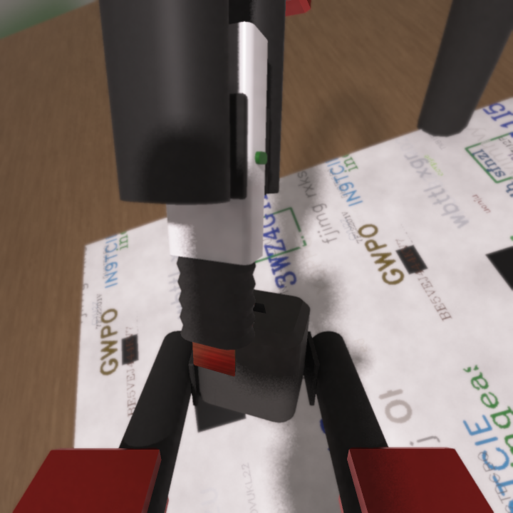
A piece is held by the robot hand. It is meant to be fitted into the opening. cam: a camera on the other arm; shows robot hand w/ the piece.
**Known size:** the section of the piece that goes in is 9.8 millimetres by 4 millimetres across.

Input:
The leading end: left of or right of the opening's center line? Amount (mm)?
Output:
7.9 mm left
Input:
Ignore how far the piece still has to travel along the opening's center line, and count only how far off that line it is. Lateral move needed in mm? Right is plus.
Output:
7.9 mm
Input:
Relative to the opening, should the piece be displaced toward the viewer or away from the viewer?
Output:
Away from the viewer
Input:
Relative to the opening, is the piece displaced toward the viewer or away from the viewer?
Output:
Toward the viewer
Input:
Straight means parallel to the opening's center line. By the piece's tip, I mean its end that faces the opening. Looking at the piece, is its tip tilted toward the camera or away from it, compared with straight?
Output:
toward
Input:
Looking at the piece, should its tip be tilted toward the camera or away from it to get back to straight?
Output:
away
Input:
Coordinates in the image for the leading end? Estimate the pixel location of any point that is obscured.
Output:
(218, 365)
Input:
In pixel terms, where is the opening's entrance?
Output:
(250, 306)
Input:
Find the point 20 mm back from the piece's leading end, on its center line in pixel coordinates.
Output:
(216, 276)
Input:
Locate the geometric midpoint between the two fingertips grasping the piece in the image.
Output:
(214, 195)
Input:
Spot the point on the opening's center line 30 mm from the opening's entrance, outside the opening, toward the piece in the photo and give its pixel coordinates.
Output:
(252, 203)
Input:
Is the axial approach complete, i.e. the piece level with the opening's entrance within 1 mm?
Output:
Yes
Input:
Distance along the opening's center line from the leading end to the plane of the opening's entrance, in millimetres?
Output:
0.5 mm
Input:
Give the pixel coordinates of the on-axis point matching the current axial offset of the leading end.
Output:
(250, 304)
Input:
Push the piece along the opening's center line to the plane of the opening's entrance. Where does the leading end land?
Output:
(218, 367)
